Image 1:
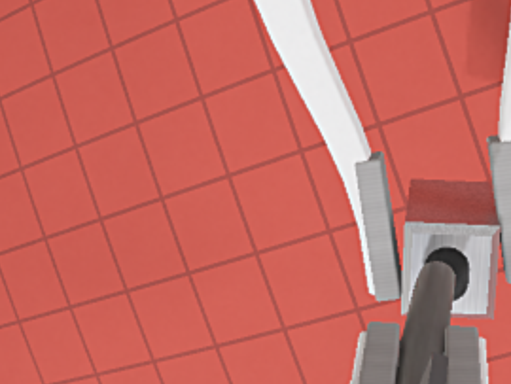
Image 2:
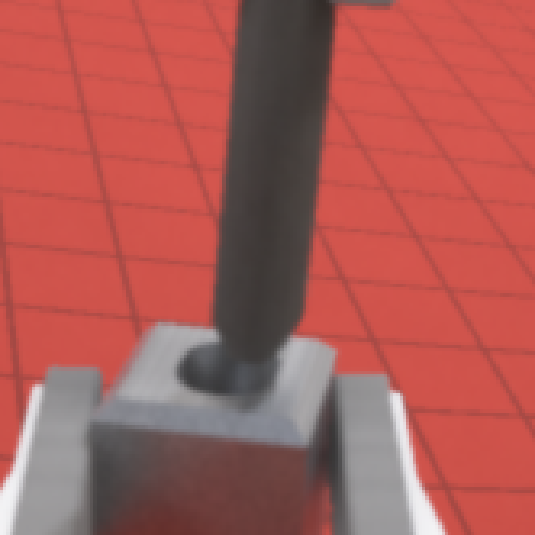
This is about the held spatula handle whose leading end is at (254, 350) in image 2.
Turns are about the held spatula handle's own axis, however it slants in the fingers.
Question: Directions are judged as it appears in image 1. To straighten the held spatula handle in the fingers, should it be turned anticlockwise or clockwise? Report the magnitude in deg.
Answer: anticlockwise, 18 degrees

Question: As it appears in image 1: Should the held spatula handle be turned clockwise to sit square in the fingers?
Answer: no

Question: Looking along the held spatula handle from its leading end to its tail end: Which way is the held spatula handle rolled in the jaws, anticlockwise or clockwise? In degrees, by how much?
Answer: anticlockwise, 18 degrees

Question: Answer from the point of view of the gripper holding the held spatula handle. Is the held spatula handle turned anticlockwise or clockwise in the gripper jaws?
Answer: clockwise

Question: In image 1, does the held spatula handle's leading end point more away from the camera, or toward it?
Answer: away
